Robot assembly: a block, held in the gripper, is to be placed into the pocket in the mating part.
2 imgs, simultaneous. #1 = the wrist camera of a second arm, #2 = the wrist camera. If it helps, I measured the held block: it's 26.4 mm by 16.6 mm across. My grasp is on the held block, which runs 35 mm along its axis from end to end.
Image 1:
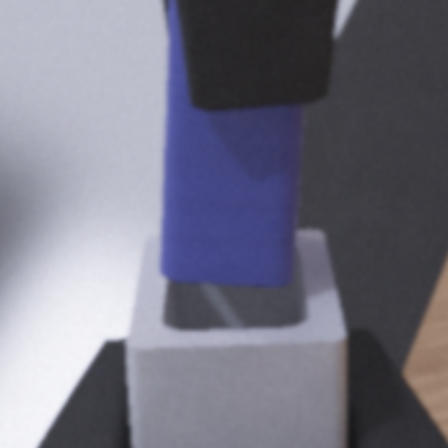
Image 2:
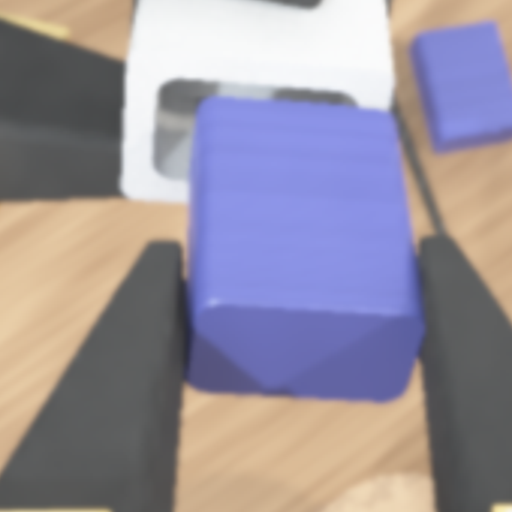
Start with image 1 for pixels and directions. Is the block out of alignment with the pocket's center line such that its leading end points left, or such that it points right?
left
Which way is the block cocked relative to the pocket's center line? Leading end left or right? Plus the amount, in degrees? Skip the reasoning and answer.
left, 5°
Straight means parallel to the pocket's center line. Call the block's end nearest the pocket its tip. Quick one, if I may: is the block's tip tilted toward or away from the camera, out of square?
Toward
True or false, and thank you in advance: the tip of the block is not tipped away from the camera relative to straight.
True
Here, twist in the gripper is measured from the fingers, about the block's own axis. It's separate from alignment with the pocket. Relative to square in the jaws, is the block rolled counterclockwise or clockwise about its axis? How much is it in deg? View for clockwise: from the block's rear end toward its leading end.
clockwise, 10°
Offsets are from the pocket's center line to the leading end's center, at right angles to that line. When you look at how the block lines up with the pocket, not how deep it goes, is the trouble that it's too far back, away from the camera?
Yes
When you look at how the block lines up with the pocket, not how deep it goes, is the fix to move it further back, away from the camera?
No
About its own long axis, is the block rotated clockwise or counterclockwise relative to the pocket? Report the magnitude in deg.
clockwise, 2°
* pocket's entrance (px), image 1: [235, 282]
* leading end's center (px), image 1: [229, 250]
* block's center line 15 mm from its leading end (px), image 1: [235, 140]
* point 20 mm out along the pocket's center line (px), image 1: [229, 132]
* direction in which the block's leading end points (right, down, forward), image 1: [-0.05, 0.97, 0.22]
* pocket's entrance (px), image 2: [254, 136]
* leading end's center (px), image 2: [290, 146]
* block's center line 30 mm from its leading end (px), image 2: [302, 323]
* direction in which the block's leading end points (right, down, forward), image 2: [-0.04, -0.60, 0.80]
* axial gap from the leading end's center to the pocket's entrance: 2.3 mm
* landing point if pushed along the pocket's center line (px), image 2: [290, 136]
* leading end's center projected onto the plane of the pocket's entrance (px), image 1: [230, 267]
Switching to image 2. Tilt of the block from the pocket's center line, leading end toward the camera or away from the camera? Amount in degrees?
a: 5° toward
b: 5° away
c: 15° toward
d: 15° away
a
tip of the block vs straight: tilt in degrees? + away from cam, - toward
-5°
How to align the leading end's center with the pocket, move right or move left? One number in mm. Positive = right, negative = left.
-5.0
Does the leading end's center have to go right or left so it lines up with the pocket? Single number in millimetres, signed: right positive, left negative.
-5.0
